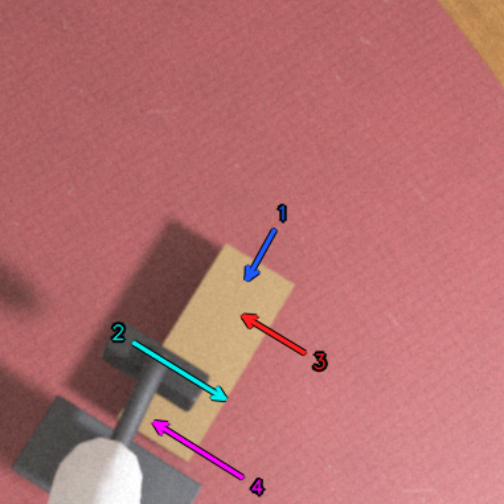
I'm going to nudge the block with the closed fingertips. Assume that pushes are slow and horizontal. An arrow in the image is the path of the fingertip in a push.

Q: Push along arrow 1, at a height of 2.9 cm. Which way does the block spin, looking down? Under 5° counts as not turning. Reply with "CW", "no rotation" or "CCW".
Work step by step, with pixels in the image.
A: The push goes from (274, 230) to (247, 278).
In the image, it goes mostly down.
The center of mass is at (206, 353).
The push's line passes through the center of mass.
Pushing down, through the center of mass, slides it with almost no turn.
Answer: no rotation
